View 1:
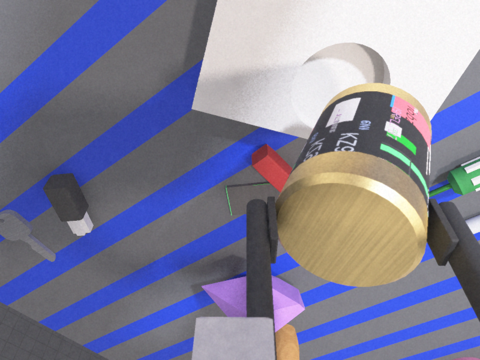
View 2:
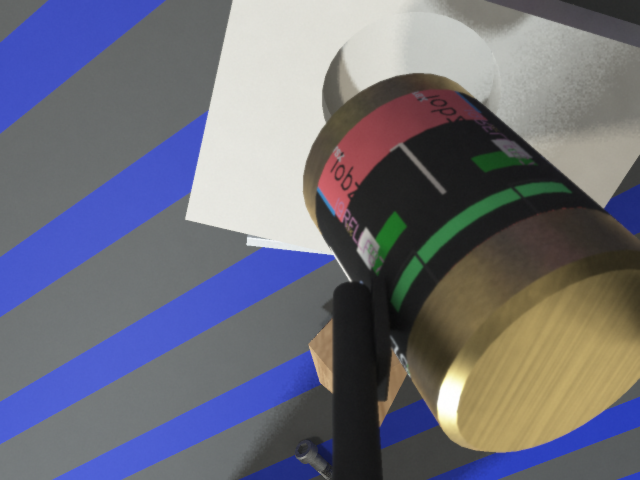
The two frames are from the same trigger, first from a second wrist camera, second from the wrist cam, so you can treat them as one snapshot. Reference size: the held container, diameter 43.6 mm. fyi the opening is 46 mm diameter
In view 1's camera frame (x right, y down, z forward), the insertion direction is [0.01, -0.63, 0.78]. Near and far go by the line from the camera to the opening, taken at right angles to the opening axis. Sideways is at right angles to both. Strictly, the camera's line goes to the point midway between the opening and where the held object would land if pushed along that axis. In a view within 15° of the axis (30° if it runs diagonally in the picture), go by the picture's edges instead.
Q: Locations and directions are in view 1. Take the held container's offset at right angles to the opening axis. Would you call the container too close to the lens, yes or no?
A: No
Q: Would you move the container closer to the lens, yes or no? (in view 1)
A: Yes
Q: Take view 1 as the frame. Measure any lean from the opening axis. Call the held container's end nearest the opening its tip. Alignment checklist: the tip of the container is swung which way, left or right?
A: right
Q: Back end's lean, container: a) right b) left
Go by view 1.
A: b
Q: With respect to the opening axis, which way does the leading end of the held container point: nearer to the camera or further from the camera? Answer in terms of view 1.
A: further
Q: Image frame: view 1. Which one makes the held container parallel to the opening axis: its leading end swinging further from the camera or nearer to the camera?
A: nearer
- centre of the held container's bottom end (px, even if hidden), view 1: (372, 132)
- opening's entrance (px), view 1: (340, 91)
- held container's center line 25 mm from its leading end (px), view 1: (362, 165)
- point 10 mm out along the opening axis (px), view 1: (344, 101)
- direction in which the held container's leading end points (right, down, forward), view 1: [0.38, -0.57, 0.73]
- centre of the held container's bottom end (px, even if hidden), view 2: (392, 161)
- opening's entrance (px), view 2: (410, 99)
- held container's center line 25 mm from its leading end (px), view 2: (447, 226)
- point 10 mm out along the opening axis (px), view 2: (414, 118)
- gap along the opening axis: 33.0 mm
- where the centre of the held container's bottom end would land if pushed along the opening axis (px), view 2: (383, 92)
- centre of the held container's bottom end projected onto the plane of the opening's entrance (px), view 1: (354, 95)
